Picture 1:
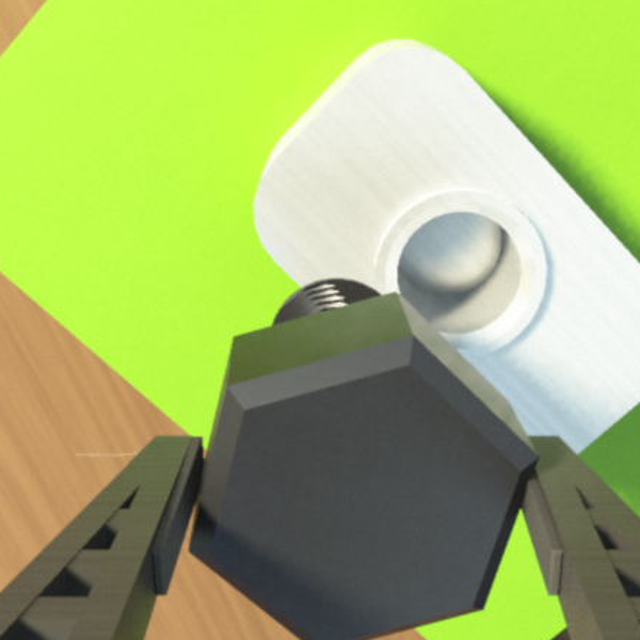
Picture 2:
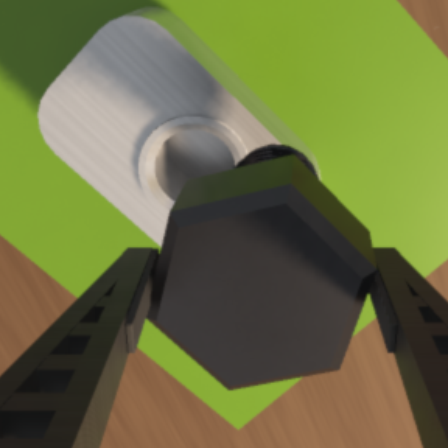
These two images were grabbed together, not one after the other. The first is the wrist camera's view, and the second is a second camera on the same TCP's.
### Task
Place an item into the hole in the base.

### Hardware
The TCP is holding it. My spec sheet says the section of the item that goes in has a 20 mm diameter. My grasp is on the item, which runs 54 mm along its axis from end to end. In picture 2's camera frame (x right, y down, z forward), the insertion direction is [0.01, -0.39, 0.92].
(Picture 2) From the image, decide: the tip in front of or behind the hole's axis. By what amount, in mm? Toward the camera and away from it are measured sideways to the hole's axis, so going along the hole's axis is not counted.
In front, 7.2 mm

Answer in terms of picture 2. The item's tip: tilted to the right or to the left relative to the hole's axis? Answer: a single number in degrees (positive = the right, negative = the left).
3

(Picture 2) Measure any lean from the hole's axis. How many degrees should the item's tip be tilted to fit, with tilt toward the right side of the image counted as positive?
-3°

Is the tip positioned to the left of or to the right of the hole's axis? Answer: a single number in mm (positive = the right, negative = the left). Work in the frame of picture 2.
19.2

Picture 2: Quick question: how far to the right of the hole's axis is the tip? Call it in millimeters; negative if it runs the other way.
19.2
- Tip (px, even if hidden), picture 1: (335, 342)
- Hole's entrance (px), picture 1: (460, 277)
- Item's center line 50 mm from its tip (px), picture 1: (361, 495)
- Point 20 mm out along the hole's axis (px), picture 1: (474, 311)
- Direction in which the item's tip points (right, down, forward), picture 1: [-0.07, -0.40, 0.92]
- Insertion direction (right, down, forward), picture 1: [-0.01, -0.40, 0.92]
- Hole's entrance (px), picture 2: (194, 171)
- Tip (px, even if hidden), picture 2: (275, 187)
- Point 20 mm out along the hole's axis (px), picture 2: (185, 197)
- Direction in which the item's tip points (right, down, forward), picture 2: [0.07, -0.39, 0.92]
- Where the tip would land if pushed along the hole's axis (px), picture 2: (275, 158)
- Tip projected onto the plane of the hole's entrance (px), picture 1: (336, 298)

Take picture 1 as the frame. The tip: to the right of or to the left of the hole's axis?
Left

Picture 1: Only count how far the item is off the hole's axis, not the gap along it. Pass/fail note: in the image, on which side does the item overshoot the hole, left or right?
Left
